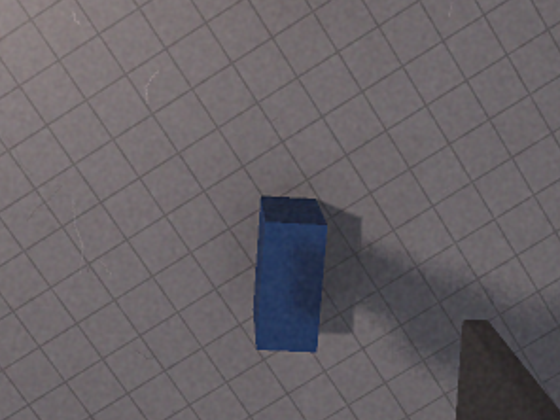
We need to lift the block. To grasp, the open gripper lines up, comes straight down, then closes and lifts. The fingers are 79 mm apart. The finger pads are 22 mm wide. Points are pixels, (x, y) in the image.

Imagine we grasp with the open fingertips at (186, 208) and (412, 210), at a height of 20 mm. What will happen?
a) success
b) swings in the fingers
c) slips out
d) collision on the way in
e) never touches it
a
